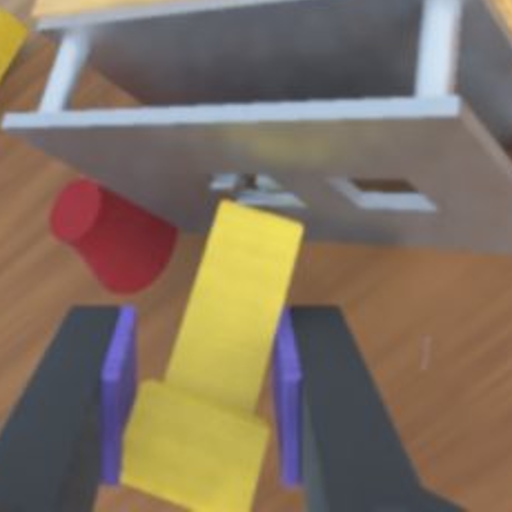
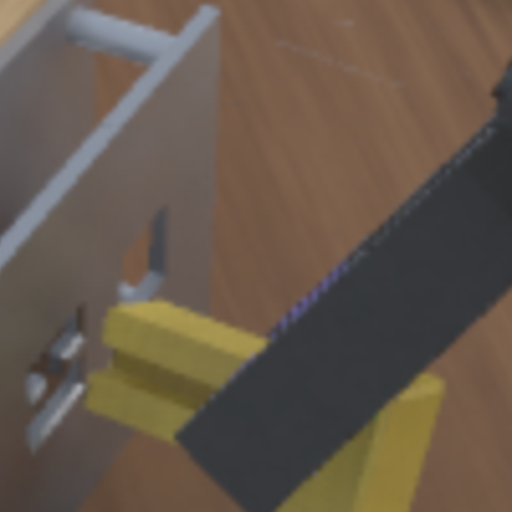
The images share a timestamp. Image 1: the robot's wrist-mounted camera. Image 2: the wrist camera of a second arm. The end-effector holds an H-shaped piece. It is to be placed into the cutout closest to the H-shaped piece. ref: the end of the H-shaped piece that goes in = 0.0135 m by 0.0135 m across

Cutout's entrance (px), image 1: (249, 190)
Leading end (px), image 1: (261, 220)
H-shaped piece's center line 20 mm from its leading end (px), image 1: (225, 346)
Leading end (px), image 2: (118, 351)
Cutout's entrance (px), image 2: (57, 378)
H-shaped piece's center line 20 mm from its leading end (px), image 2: (252, 403)
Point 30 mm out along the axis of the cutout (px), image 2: (267, 452)
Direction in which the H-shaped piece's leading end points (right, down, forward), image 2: [-0.87, -0.30, 0.39]
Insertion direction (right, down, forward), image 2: [-0.91, -0.29, 0.30]
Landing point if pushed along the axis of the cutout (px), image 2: (77, 337)
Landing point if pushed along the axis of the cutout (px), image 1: (268, 185)
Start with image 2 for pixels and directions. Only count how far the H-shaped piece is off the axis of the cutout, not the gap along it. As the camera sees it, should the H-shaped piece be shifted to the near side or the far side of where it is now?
the near side
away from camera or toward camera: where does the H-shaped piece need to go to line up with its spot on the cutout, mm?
toward camera, 2 mm
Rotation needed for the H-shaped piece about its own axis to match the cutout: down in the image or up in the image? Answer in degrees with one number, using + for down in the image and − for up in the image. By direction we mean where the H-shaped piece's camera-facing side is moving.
32.0
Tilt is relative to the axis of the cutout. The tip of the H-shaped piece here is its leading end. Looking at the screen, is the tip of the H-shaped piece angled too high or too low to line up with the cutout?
Too high
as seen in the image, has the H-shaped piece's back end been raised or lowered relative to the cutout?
it's been lowered.
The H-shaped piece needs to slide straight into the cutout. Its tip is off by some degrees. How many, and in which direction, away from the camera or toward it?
5.2 degrees, away from the camera.
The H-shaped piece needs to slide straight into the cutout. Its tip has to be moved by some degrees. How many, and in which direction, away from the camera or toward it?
5.2 degrees, toward the camera.
